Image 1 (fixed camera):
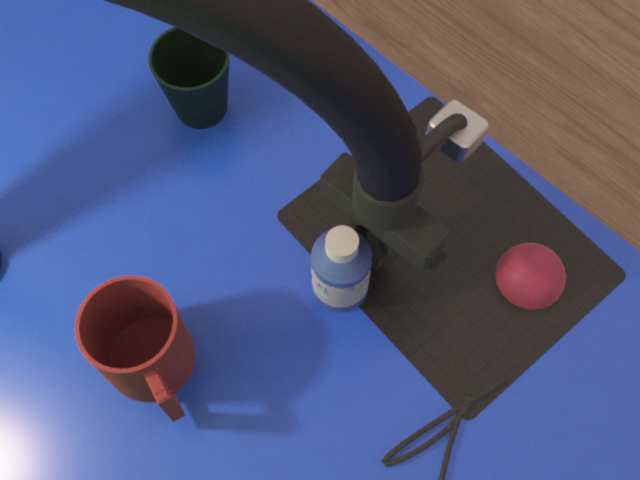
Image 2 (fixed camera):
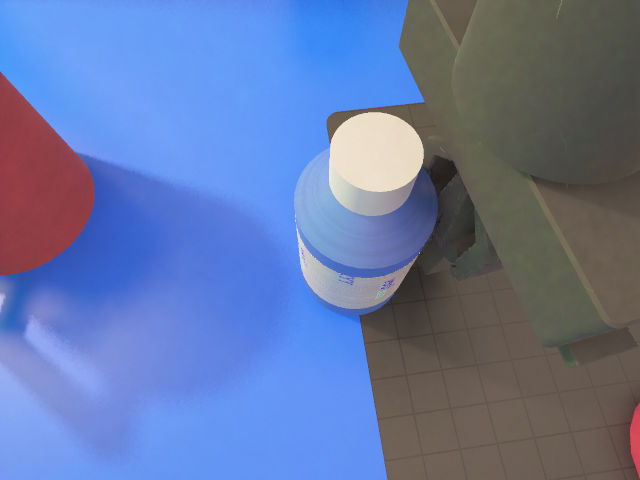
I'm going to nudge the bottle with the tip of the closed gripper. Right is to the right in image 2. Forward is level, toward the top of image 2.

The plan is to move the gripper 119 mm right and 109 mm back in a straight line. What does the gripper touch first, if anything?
The dome
